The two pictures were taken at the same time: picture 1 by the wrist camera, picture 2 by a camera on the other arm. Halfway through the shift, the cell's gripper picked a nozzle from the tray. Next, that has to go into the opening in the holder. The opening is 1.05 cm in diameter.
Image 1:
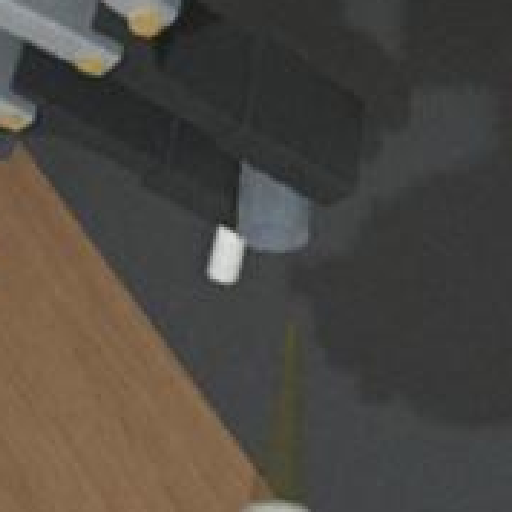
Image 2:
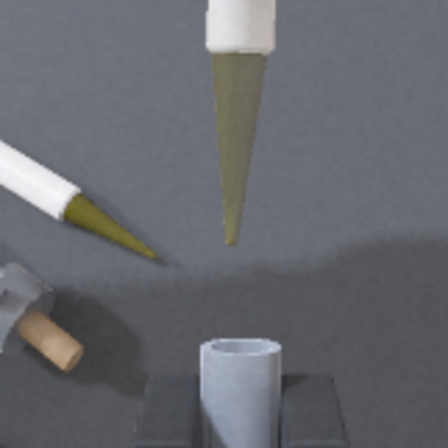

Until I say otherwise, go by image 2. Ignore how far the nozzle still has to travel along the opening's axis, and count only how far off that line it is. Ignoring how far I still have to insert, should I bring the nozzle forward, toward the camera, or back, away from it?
I should bring it forward.
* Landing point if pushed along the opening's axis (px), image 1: (295, 241)
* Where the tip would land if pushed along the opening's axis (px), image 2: (230, 341)
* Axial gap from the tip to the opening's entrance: 17 mm
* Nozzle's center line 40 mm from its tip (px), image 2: (241, 18)
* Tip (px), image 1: (292, 323)
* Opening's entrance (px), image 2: (241, 346)
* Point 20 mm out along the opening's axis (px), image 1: (268, 336)
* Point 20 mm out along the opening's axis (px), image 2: (242, 228)
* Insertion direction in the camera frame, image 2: [-0.01, 0.99, -0.10]
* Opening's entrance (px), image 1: (272, 237)
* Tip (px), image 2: (231, 243)
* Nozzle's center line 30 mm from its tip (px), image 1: (279, 484)
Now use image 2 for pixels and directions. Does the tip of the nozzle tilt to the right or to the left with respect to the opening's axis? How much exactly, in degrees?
Left, 2°
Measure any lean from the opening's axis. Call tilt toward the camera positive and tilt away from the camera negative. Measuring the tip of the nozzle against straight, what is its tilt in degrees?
-2°
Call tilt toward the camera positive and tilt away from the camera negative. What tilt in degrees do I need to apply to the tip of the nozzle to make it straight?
+2°
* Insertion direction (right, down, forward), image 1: [0.01, -0.90, 0.43]
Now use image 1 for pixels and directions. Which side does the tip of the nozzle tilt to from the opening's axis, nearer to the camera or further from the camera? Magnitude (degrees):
0°
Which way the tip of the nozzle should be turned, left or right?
It should be turned to the left.
